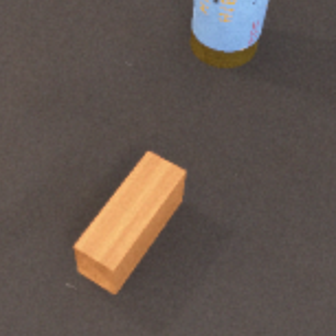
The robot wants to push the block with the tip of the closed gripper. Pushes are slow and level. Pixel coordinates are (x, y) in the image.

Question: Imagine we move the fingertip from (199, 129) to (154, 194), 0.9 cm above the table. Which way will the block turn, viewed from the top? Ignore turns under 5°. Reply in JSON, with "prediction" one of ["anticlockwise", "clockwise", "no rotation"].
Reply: {"prediction": "no rotation"}
